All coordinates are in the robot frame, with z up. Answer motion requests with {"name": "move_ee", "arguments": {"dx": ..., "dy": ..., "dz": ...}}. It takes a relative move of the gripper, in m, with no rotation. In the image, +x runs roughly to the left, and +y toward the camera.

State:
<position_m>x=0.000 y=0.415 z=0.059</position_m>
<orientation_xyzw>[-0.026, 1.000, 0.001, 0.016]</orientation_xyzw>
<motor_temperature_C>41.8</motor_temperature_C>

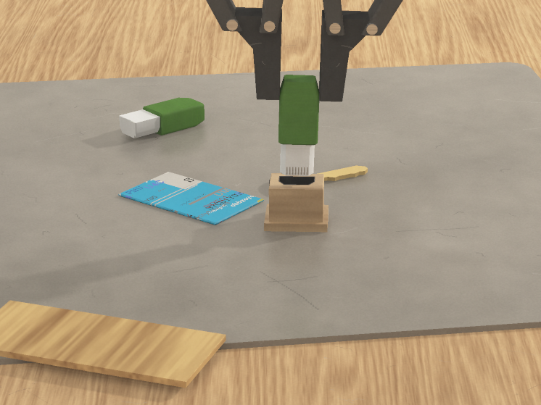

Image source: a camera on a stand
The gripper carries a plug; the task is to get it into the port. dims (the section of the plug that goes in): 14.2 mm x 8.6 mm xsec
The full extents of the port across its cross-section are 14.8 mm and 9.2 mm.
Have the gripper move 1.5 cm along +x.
{"name": "move_ee", "arguments": {"dx": 0.015, "dy": 0.000, "dz": 0.000}}
